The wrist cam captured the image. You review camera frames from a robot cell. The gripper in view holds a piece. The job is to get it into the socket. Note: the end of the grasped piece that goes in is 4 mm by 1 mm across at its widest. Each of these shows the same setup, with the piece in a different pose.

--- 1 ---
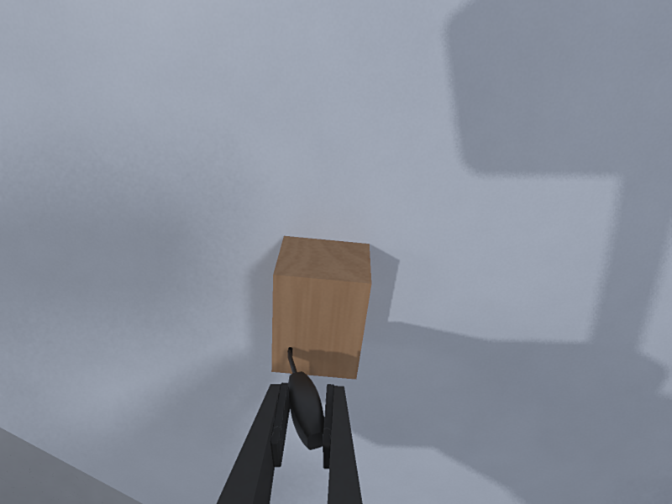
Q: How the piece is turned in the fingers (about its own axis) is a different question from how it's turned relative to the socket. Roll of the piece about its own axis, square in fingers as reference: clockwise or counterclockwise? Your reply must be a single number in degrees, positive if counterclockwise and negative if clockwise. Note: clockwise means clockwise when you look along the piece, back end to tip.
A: 0

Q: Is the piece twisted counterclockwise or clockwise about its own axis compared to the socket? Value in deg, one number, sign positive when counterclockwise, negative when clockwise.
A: 5
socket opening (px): [290, 352]
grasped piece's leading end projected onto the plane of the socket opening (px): [289, 349]
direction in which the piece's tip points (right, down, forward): [-0.30, -0.52, 0.80]

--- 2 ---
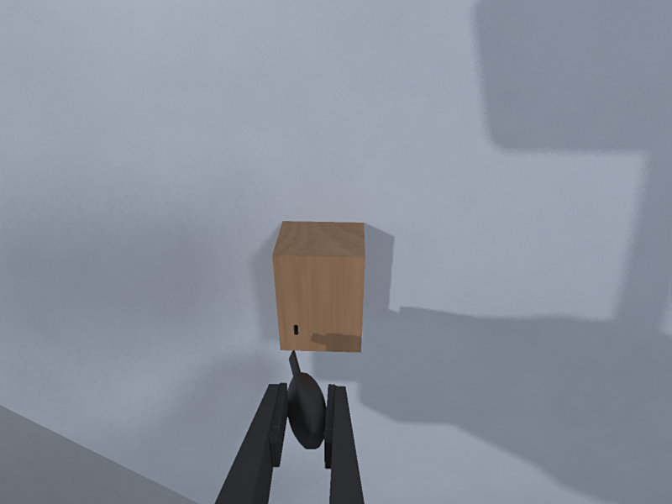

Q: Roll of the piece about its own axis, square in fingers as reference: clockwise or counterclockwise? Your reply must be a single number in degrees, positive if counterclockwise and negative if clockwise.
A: -23

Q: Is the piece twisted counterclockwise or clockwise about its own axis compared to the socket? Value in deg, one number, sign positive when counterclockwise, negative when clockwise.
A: -23
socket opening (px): [296, 329]
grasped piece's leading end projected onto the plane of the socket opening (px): [296, 329]
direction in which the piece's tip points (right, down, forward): [-0.27, -0.50, 0.82]

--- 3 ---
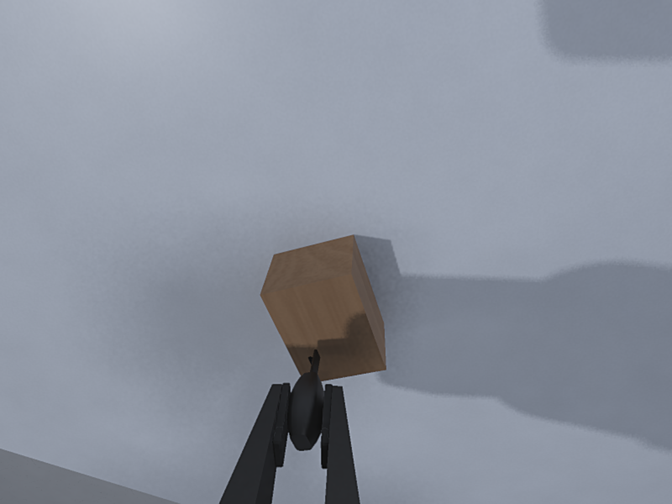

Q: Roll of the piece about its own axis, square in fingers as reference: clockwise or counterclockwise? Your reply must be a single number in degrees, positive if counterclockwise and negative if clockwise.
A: 18

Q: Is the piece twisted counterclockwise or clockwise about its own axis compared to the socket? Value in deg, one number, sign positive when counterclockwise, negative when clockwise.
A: 0
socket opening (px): [311, 361]
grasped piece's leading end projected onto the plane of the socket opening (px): [317, 351]
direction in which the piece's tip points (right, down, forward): [0.10, -0.53, 0.84]
